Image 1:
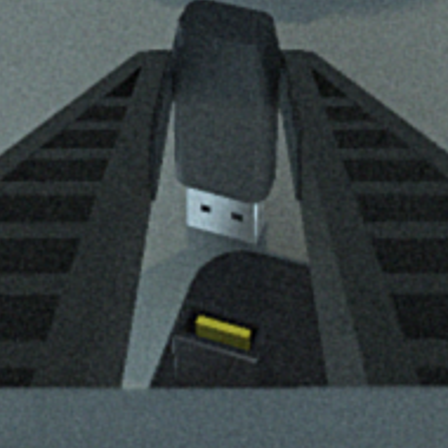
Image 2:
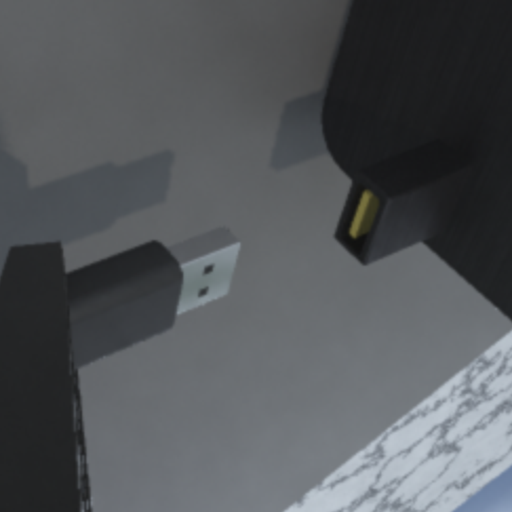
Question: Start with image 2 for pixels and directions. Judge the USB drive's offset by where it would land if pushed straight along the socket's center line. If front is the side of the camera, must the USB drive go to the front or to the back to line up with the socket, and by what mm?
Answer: To the front, 1.5 mm.

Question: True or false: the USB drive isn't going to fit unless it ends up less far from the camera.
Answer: True

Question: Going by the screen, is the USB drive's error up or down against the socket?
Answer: The error is up on the screen.

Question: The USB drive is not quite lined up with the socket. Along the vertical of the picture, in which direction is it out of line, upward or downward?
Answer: Upward

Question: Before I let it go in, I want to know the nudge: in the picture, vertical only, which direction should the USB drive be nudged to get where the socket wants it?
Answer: Down

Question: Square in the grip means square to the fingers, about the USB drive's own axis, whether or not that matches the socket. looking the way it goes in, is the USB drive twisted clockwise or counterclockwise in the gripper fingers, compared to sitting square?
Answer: clockwise

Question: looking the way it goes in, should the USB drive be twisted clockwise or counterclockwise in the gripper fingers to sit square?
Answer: counterclockwise
